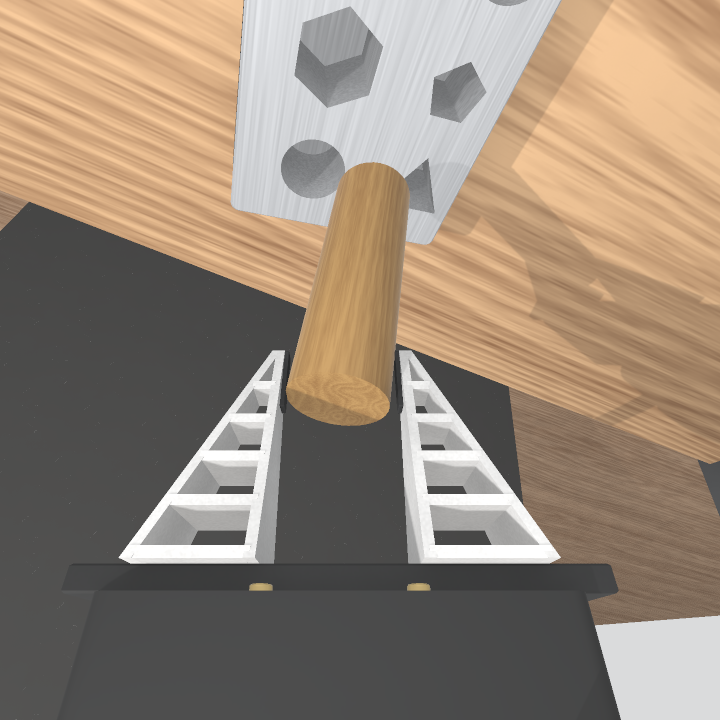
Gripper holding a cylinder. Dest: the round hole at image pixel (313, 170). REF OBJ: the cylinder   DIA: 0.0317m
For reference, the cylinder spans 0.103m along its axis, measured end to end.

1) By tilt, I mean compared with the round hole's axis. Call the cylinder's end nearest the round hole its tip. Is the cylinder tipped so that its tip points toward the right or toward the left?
Its tip points toward the right.
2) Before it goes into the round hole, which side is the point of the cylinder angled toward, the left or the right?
It's angled toward the right.
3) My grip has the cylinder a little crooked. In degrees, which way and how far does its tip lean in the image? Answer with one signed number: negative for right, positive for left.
-11°
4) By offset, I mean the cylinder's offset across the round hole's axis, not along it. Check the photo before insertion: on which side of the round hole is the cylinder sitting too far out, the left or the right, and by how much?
The right, 27 mm
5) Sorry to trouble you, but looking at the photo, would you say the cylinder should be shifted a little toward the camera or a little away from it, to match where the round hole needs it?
away
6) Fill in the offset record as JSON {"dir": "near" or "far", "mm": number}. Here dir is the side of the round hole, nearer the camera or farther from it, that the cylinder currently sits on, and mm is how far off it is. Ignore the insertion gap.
{"dir": "near", "mm": 15}
